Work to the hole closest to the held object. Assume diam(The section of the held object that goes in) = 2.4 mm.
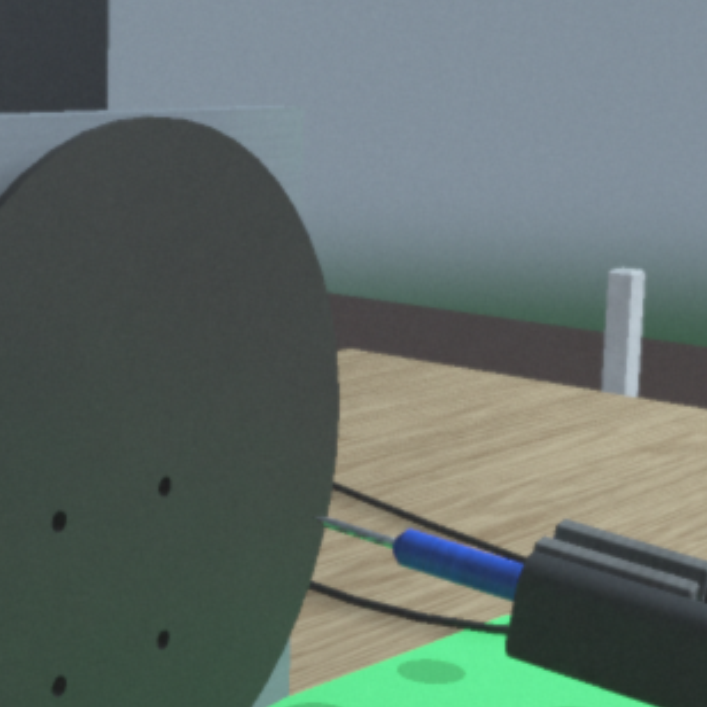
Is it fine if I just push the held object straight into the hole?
No. Swing the held object's back end 6 deg toward the top of the picture and 10 deg to the near side, pivoting on its tip. Move the held object 1 mm to the near side. Then push it straight in.

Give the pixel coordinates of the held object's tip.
(313, 518)

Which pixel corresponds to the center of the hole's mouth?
(164, 486)

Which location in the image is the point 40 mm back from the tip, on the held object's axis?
(485, 572)

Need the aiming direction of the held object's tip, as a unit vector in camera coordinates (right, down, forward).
[-0.87, -0.24, 0.43]

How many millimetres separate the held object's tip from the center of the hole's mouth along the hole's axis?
40 mm

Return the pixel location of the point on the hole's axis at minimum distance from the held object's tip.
(311, 517)

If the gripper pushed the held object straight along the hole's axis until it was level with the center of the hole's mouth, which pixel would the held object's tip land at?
(167, 487)

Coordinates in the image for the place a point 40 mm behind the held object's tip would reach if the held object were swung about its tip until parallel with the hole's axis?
(478, 552)

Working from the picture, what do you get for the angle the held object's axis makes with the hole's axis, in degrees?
11 deg
